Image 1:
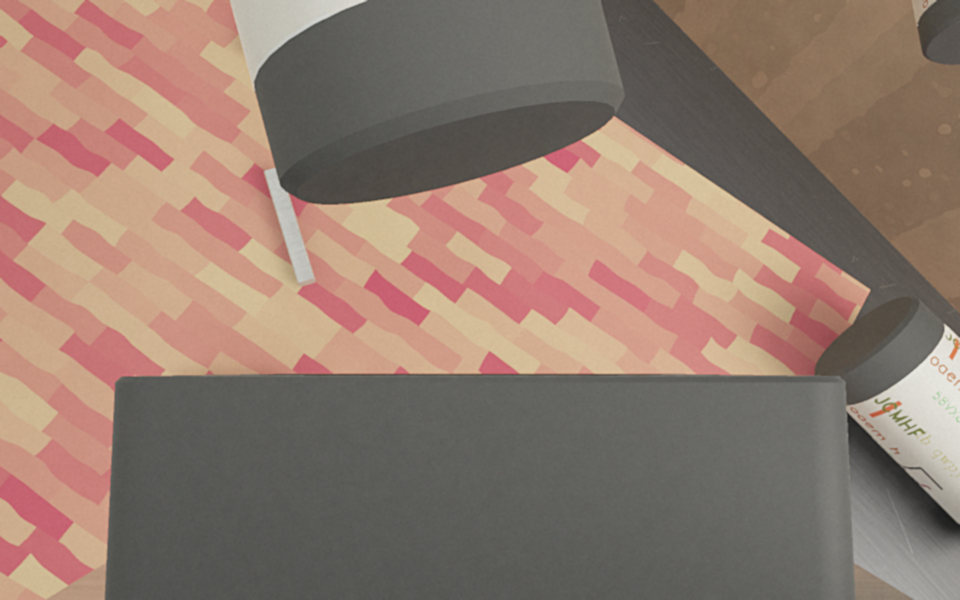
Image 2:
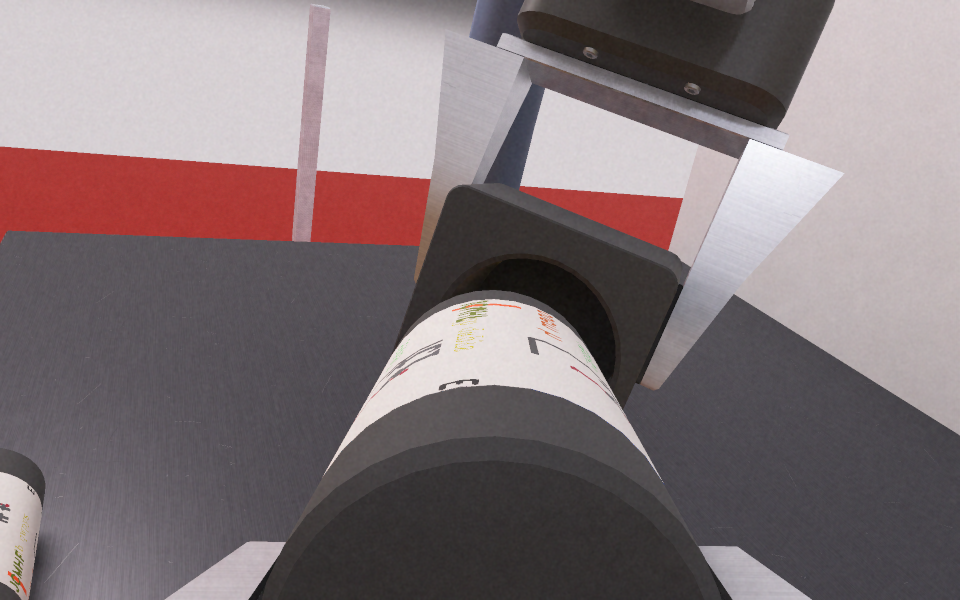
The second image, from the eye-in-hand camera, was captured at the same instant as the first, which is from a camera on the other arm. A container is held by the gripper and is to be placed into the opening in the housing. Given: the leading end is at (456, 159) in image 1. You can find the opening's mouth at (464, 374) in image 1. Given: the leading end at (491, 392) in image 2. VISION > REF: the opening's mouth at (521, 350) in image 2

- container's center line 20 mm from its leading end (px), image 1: (424, 37)
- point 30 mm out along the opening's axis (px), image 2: (495, 376)
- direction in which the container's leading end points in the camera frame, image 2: [0.02, -0.16, 0.99]
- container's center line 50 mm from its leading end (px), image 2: (491, 465)

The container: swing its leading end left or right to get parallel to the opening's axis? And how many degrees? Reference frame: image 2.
right, 16°
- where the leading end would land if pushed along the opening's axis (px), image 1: (456, 374)
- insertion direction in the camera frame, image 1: [0.00, 1.00, -0.10]
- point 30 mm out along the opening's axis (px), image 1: (465, 179)
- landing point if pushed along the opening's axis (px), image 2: (522, 361)

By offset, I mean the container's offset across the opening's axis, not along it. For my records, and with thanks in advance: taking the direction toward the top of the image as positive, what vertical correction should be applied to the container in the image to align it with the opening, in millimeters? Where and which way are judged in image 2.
+3.3 mm

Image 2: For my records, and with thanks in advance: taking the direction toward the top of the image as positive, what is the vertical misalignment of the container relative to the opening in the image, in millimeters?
-3.3 mm
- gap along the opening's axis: 34.1 mm

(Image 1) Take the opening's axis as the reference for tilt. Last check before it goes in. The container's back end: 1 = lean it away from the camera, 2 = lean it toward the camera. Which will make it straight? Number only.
1
